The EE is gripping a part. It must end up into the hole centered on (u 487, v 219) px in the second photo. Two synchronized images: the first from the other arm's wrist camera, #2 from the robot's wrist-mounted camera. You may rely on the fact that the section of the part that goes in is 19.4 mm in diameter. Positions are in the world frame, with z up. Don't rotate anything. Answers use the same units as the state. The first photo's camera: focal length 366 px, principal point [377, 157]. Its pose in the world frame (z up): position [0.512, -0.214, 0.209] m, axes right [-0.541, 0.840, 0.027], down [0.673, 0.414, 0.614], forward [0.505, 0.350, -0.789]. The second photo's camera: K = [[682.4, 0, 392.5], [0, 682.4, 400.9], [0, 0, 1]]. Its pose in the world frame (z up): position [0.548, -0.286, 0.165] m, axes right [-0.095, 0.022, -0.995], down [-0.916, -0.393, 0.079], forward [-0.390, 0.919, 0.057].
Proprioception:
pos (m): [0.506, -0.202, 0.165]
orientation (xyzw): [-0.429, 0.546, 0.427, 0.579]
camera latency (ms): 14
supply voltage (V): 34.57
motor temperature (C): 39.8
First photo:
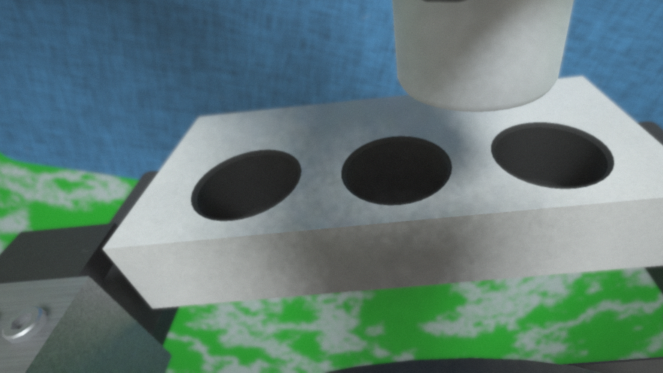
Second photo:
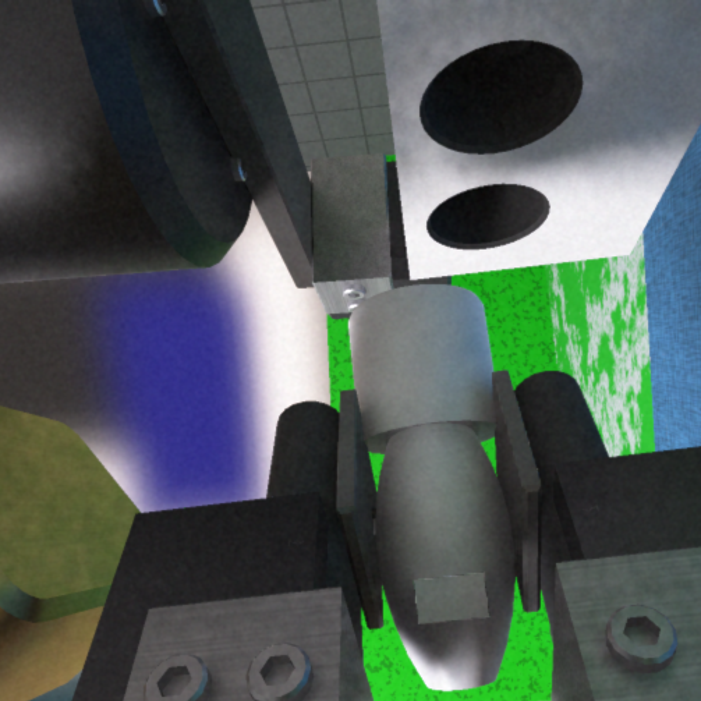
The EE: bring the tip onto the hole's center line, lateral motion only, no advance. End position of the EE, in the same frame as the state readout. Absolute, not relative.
[0.494, -0.187, 0.151]
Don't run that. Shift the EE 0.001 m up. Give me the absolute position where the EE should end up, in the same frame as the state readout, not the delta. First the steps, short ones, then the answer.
Now at [0.506, -0.202, 0.165]
Move by [0.000, 0.000, 0.001]
x: 0.506 + 0.000 = 0.506
y: -0.202 + 0.000 = -0.202
z: 0.165 + 0.001 = 0.166
Answer: [0.506, -0.202, 0.166]
